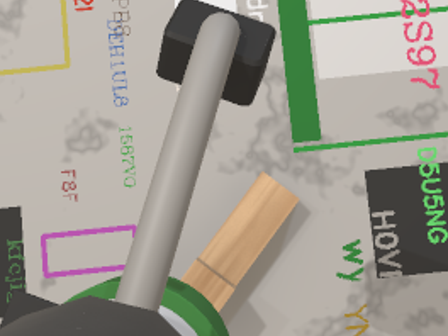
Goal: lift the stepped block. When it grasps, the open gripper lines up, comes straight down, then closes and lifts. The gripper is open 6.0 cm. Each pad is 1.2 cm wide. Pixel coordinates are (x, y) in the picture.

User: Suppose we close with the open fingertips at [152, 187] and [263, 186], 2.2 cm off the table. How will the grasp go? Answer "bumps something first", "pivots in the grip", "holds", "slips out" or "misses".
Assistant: misses
